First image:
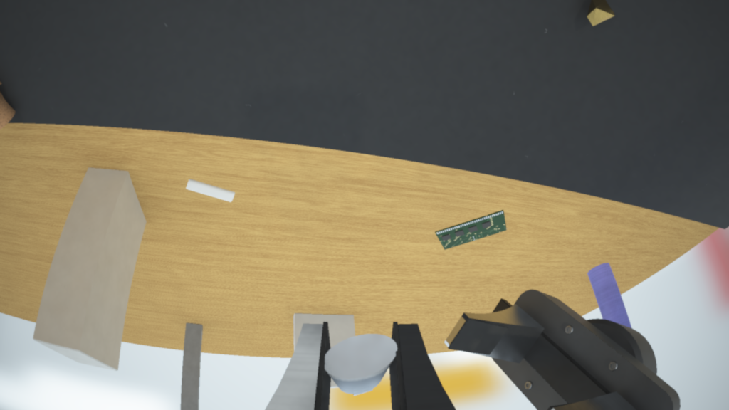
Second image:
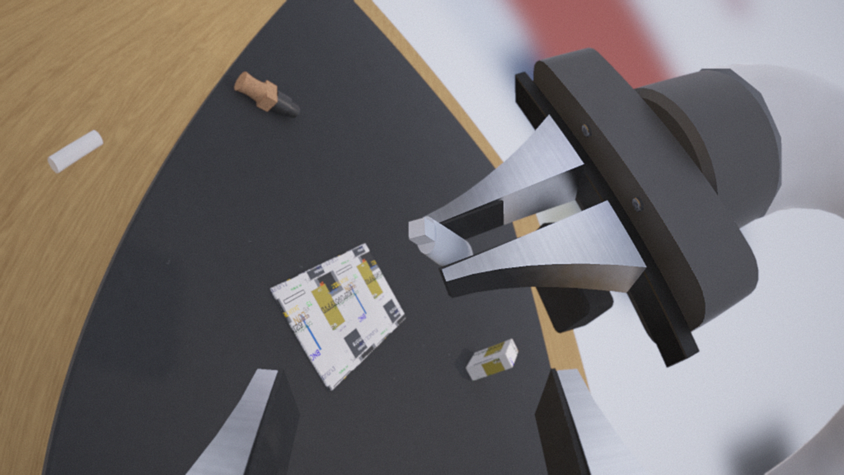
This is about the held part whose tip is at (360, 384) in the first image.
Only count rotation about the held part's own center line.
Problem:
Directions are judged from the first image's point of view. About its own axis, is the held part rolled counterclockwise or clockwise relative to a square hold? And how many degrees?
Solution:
Counterclockwise, 17 degrees
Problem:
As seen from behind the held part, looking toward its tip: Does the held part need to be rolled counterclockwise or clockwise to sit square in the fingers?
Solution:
Clockwise
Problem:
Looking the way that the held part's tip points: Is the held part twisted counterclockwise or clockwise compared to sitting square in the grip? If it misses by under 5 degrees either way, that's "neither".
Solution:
Counterclockwise
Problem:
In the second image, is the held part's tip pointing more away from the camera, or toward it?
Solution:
Toward
